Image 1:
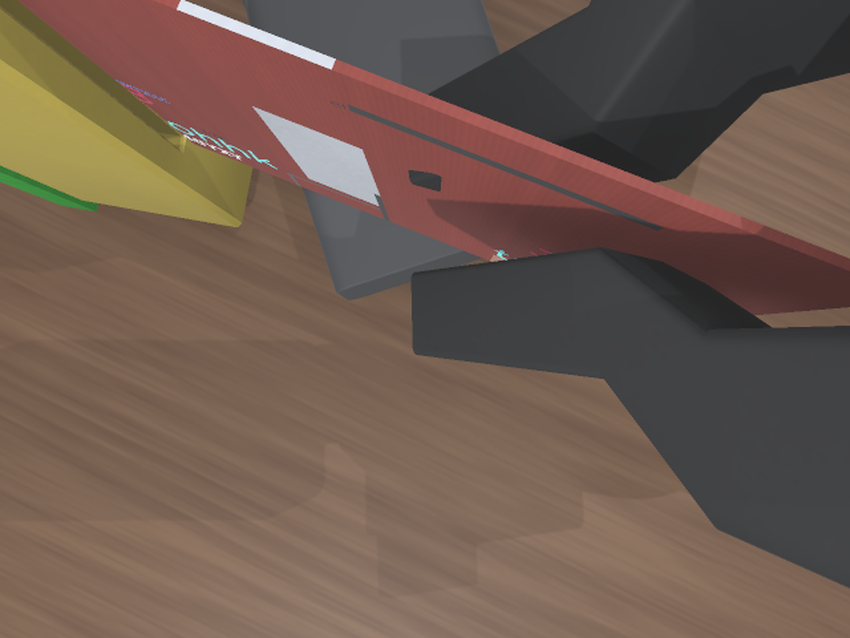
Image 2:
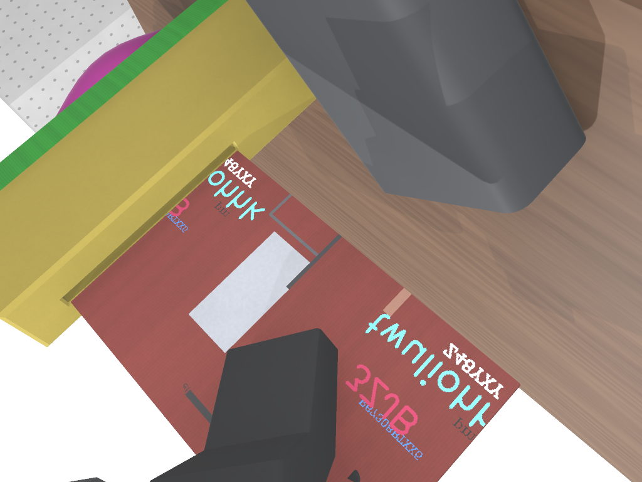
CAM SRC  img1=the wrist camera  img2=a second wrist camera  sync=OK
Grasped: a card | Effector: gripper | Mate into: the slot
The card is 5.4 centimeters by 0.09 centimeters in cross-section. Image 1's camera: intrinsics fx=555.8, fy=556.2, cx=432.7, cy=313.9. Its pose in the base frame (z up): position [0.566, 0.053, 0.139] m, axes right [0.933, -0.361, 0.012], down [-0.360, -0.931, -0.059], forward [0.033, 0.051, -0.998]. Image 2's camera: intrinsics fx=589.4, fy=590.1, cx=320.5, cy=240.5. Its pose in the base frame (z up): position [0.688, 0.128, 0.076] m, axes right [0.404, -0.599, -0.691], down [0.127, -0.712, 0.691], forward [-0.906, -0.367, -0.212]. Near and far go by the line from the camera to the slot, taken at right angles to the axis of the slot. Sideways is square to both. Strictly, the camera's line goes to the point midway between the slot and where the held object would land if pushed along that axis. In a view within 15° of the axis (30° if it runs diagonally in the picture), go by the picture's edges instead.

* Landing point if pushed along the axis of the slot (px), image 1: [89, 62]
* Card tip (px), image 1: [101, 64]
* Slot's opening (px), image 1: [88, 63]
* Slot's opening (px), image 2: [154, 221]
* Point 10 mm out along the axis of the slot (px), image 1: [166, 77]
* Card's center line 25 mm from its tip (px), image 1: [282, 135]
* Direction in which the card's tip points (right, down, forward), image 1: [-0.93, -0.37, 0.03]
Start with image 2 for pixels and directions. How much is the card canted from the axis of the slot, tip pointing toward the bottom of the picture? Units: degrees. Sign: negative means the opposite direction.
-1
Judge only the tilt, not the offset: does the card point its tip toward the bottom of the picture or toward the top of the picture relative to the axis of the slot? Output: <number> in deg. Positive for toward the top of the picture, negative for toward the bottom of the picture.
1
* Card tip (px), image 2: [157, 223]
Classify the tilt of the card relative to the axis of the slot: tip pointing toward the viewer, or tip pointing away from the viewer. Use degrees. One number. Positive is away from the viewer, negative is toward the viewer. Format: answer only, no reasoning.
-12
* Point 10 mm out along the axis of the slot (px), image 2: [175, 240]
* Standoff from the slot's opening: 1.6 mm
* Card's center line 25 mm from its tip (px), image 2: [221, 287]
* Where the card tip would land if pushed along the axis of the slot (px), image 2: [154, 220]
